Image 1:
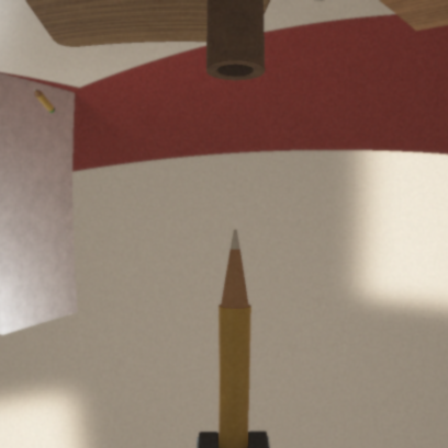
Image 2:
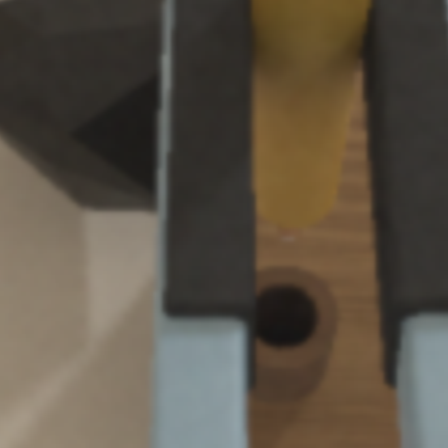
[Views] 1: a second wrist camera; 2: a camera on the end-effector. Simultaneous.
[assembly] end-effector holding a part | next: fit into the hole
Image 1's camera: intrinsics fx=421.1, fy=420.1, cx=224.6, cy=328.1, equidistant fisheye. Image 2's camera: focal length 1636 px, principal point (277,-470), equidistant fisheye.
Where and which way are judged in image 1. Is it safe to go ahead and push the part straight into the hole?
Yes. It's lined up and straight, so slide it straight in.
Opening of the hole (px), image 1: (235,71)
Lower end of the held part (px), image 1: (235,229)
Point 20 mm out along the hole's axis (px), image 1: (235,142)
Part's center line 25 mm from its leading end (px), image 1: (234,324)
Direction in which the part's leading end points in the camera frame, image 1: [0.00, -0.97, -0.25]
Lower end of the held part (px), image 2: (289,237)
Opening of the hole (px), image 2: (282,316)
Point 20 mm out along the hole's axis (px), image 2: (285,284)
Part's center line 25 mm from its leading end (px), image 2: (295,175)
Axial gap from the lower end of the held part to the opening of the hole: 43 mm
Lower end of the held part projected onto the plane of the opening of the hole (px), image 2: (282,314)
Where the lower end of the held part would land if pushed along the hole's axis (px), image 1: (235,71)
